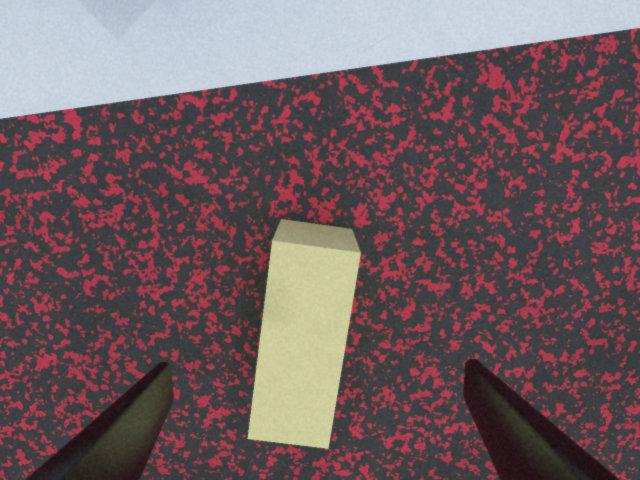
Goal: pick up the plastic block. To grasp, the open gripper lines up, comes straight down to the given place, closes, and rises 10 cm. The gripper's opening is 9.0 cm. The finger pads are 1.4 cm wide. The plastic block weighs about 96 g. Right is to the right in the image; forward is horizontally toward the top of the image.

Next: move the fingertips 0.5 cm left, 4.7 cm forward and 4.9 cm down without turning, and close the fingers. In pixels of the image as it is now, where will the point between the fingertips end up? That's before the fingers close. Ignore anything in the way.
(305, 206)

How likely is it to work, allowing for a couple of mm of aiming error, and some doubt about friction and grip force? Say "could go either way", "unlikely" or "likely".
unlikely
